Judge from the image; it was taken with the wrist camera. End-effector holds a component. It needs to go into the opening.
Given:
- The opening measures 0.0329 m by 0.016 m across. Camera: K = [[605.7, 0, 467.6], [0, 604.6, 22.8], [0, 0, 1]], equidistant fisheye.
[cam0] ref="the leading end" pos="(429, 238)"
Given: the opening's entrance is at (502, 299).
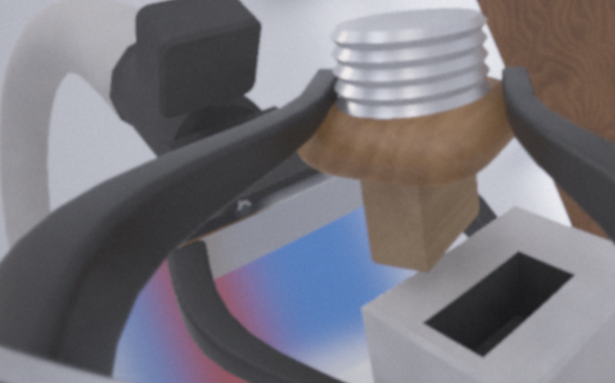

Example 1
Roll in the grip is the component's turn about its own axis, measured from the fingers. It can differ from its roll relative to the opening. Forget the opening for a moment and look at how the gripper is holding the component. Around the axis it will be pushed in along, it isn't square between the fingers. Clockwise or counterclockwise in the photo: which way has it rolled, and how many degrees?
clockwise, 21.3 degrees
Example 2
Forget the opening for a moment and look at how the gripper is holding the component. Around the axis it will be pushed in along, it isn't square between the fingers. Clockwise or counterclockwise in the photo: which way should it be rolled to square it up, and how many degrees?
counterclockwise, 21.3 degrees
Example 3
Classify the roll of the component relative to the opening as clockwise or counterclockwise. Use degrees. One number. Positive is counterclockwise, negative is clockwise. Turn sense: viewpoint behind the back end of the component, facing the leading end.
19.2
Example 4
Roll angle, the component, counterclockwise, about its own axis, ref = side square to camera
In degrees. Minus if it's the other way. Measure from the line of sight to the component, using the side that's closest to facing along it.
-27.6
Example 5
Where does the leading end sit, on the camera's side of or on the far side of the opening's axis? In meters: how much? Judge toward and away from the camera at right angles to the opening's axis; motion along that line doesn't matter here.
0.0151 m to the far side
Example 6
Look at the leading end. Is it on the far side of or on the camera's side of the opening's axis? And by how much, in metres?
0.0151 m to the far side
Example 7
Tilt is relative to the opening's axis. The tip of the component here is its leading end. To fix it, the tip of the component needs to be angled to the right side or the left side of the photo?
It needs to be angled to the left side.
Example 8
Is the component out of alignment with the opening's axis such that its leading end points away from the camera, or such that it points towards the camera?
Towards
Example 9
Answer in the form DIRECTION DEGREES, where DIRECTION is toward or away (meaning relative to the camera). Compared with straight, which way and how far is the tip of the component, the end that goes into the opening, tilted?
toward 7.2
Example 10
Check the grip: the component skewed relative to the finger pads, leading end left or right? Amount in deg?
3.3 degrees right
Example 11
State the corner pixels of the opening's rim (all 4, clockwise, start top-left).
(422, 322), (518, 250), (575, 274), (483, 358)
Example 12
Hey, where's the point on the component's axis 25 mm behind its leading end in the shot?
(419, 136)
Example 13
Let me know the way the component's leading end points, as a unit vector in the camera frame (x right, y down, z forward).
[0.07, 0.99, 0.13]
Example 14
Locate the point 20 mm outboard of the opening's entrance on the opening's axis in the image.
(503, 223)
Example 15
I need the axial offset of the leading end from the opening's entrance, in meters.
0.0063
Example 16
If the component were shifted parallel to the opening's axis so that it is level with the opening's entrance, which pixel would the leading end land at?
(430, 259)
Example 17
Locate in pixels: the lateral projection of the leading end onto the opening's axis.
(503, 276)
